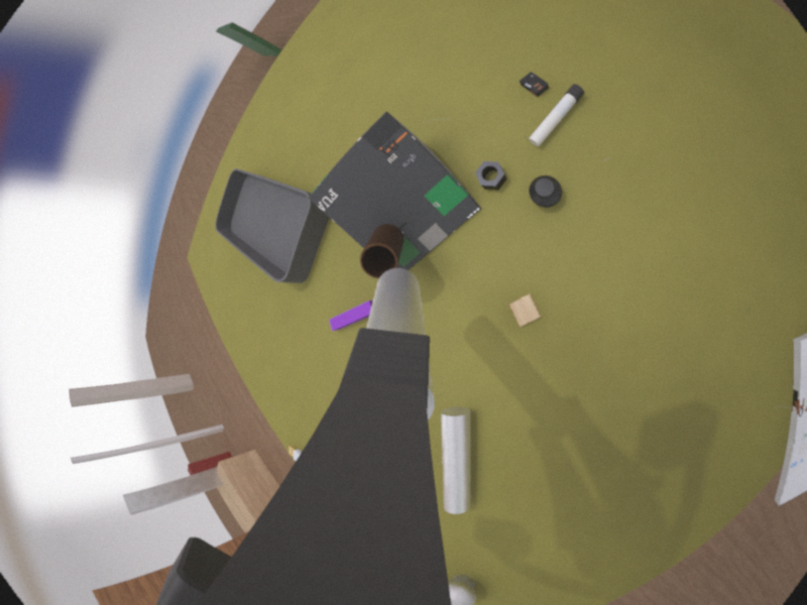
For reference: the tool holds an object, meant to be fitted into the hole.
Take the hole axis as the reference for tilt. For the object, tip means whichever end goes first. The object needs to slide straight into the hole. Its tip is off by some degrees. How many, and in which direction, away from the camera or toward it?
10 degrees, away from the camera.

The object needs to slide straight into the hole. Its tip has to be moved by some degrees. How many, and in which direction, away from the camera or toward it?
10 degrees, toward the camera.

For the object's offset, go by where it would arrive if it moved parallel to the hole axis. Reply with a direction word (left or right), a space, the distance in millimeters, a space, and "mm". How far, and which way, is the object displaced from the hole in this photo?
right 15 mm

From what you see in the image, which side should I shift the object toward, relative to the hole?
The left

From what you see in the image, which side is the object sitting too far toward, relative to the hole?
The right

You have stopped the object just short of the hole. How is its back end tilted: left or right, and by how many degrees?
Right, 2°

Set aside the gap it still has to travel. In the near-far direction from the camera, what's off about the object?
It's too near the camera.

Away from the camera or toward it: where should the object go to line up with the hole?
Away from it

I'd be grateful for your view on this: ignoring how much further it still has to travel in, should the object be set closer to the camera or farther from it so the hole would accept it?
farther
